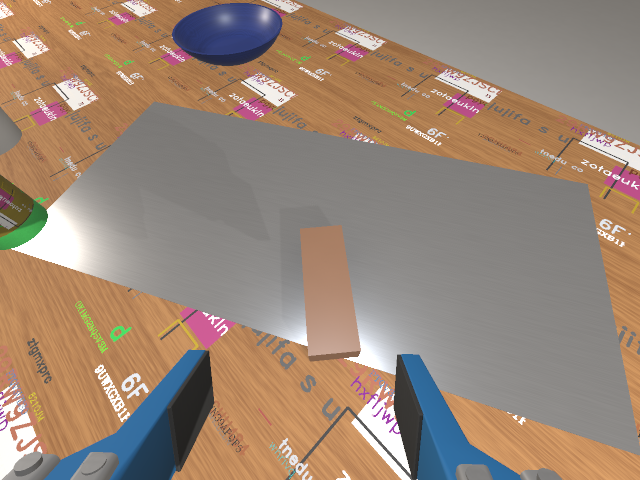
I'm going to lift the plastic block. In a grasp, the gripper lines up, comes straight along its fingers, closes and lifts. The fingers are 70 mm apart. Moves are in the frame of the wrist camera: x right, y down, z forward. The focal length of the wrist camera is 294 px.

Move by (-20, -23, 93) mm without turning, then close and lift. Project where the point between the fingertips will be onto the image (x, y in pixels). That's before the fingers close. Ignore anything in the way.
(281, 282)

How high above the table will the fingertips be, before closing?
17 mm

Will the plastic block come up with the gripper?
No

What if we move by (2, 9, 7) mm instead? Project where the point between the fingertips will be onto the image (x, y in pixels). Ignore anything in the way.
(308, 393)

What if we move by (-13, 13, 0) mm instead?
(267, 413)

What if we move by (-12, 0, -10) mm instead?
(265, 392)
